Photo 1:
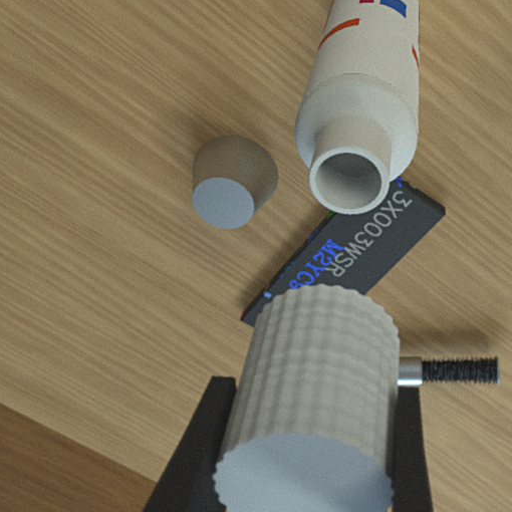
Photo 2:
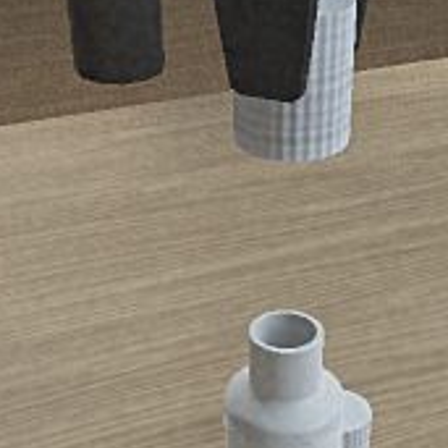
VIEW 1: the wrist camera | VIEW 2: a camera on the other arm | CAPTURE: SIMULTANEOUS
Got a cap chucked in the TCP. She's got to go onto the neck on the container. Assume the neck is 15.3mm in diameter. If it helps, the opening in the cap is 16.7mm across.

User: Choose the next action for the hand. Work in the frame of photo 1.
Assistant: Move the cap 0.5 mm left. Then slide it straight on.
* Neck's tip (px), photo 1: (348, 181)
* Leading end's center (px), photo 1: (326, 339)
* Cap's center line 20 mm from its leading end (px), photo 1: (308, 461)
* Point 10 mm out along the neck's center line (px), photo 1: (343, 211)
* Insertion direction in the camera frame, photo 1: [0.05, -0.58, 0.81]
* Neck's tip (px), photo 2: (285, 330)
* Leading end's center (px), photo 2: (291, 137)
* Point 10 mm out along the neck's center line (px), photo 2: (286, 289)
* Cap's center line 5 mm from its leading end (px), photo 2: (291, 110)
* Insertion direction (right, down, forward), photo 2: [0.00, 0.81, 0.59]
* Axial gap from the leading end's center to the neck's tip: 41.5 mm
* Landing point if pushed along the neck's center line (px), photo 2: (286, 329)
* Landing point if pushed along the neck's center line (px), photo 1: (351, 181)

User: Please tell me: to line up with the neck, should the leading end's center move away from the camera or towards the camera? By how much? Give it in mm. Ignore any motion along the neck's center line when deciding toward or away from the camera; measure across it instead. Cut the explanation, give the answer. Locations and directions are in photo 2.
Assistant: Towards, 0.5 mm
